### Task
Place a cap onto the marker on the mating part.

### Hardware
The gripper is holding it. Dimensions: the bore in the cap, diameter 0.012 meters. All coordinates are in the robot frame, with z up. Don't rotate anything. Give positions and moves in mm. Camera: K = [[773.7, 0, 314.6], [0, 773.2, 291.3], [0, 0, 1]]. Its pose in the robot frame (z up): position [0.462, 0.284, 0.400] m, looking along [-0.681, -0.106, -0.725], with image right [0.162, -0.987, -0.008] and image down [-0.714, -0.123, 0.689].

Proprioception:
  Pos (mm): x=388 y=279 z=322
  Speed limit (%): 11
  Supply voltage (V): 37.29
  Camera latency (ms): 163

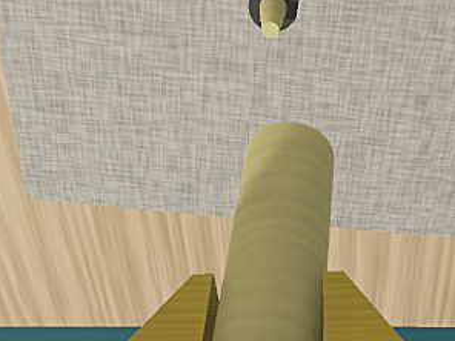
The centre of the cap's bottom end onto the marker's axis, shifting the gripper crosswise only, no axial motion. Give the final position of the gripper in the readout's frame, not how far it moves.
x=389 y=284 z=322
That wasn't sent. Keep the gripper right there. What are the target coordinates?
x=388 y=279 z=322
